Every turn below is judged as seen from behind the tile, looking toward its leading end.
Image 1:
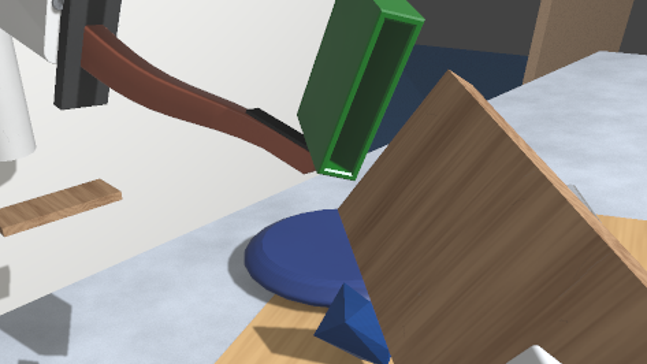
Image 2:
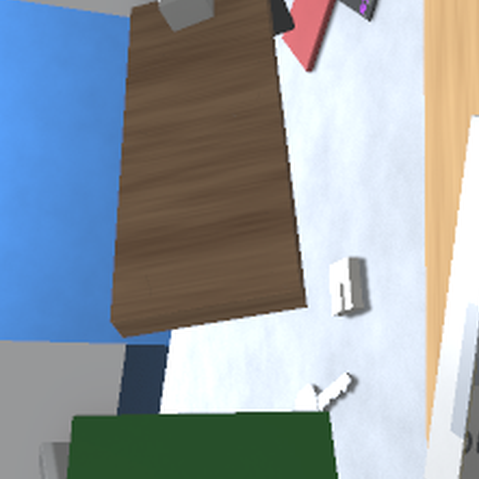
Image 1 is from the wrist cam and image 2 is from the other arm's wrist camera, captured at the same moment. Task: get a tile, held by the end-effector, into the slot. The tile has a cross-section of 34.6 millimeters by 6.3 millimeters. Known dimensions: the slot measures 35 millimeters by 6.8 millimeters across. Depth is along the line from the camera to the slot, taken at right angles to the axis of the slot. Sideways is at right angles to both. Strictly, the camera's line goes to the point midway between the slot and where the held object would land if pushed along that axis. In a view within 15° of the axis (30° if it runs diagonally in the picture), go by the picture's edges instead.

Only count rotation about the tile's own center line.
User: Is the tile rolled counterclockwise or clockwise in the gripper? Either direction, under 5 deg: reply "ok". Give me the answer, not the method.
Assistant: counterclockwise
